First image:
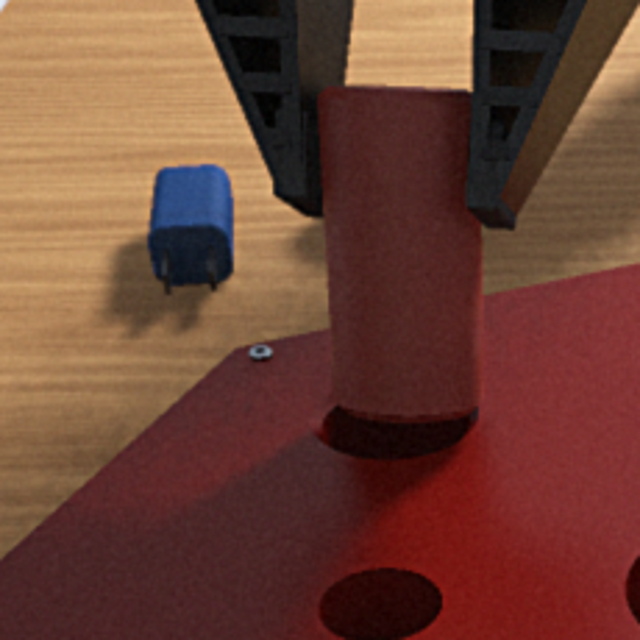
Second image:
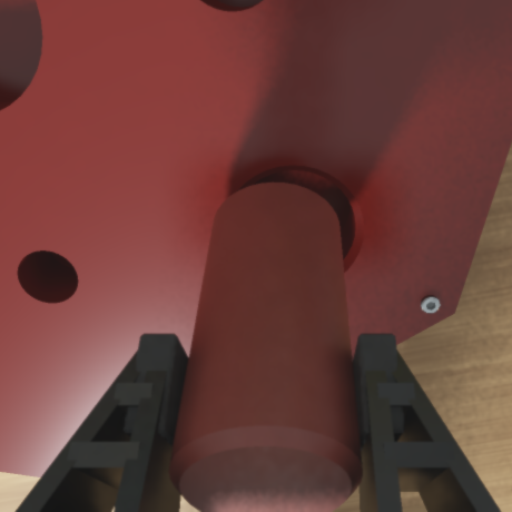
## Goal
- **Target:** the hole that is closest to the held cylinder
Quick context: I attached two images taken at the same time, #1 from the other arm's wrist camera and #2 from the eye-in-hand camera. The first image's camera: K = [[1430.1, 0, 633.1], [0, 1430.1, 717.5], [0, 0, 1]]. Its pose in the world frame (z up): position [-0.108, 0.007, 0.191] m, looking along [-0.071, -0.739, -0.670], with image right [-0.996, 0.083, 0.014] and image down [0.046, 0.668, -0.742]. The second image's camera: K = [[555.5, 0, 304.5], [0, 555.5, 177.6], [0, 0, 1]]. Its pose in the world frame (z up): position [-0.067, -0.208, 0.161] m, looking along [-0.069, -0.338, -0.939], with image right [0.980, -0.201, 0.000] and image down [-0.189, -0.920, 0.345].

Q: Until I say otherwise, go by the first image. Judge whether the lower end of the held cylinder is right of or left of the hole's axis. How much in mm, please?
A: right, 3.2 mm
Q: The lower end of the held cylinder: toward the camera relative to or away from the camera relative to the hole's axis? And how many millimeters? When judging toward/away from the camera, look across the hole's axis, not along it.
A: toward, 4.2 mm
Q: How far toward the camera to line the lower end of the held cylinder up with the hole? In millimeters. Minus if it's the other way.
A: -4.2
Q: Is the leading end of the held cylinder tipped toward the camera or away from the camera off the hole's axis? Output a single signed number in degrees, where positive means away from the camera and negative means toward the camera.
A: -16.5
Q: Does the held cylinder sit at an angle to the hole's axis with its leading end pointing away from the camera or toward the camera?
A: toward
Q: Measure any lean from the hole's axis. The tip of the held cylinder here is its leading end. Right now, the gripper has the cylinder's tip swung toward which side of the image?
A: Left
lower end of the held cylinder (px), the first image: (409, 407)
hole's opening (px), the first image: (395, 415)
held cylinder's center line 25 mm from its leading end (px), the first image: (405, 285)
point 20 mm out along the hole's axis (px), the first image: (385, 330)
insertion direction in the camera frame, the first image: [-0.01, 0.74, 0.67]
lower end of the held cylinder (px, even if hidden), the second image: (276, 227)
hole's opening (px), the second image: (294, 231)
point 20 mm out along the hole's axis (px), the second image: (292, 270)
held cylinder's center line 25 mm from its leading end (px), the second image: (273, 306)
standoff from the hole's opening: 4.1 mm
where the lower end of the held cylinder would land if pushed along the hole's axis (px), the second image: (277, 220)
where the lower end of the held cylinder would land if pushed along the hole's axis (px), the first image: (411, 424)
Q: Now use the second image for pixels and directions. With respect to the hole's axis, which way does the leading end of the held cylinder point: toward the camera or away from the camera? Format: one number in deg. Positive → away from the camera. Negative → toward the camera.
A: -16.8
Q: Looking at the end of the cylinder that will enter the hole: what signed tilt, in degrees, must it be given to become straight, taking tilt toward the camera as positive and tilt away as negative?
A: -16.8°
